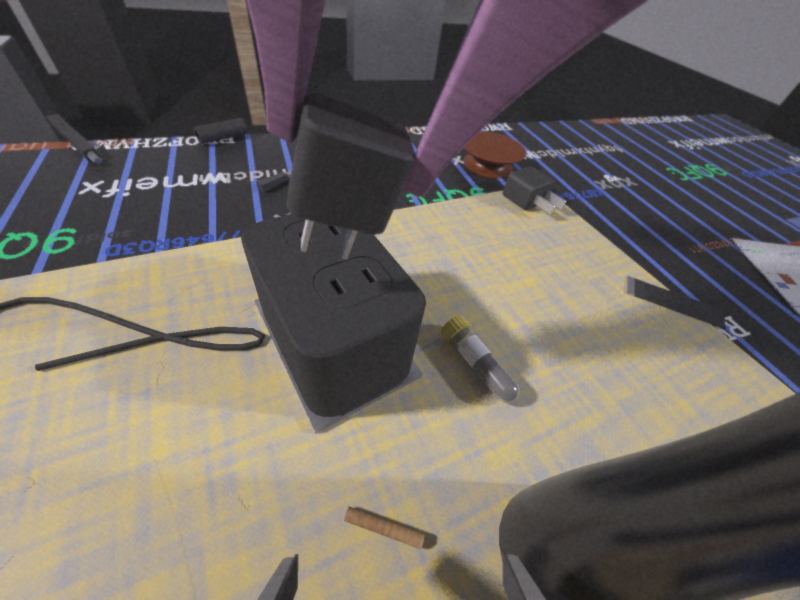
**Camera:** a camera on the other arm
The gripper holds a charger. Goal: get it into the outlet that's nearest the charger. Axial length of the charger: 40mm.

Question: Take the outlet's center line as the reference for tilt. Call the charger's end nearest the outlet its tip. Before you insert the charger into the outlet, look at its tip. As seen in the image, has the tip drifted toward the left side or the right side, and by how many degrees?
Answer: The left side, 16 degrees

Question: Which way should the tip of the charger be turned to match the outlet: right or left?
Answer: Right

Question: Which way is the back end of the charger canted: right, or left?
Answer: It's canted right.

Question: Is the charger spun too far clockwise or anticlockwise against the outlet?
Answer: clockwise

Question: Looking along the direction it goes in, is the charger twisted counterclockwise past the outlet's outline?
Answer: No.

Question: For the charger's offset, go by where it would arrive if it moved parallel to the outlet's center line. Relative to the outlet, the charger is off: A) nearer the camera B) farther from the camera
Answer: A

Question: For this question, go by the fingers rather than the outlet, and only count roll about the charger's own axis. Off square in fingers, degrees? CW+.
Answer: -15°

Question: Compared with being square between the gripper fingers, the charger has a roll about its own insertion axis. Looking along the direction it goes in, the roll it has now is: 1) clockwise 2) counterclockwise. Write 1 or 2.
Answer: 2

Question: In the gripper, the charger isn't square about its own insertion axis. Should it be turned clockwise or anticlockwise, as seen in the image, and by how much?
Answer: clockwise, 15°

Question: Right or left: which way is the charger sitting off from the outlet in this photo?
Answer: left

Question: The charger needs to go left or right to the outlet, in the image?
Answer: Right

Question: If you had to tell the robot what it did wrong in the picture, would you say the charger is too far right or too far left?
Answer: I'd say it's too far left.
